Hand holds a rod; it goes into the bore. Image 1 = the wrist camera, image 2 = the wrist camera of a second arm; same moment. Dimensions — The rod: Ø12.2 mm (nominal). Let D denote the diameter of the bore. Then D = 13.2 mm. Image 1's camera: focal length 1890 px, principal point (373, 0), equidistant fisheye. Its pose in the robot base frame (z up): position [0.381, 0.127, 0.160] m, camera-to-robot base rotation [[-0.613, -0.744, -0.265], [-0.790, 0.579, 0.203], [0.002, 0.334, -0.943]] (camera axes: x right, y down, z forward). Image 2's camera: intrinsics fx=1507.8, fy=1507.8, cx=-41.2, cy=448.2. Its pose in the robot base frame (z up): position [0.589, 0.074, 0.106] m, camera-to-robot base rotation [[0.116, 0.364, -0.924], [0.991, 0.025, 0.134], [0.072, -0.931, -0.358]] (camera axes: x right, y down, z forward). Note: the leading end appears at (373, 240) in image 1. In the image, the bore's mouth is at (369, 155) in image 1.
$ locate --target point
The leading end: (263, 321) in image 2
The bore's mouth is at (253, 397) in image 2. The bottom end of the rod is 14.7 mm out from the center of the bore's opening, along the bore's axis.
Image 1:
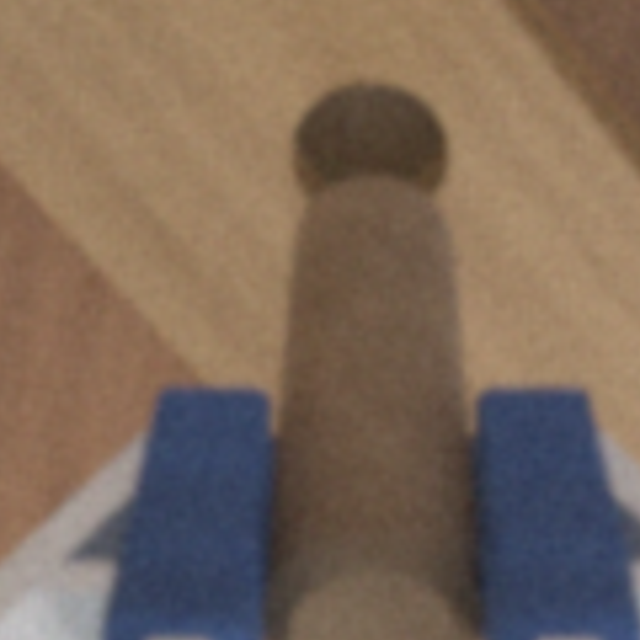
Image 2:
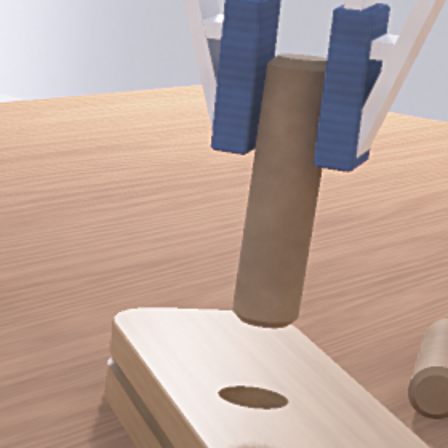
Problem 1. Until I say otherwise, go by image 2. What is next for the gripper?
It's lined up and straight, so push it straight in.
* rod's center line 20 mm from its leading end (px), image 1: (373, 375)
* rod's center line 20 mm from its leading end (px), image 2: (280, 214)
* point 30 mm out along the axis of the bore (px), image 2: (276, 240)
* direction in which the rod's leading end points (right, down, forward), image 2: [-0.07, 0.93, 0.36]
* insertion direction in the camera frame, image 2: [-0.07, 0.93, 0.36]
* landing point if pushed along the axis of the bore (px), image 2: (252, 396)
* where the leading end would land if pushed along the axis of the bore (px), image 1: (372, 160)
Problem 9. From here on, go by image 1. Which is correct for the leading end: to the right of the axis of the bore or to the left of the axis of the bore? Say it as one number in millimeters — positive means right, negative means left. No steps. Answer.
0
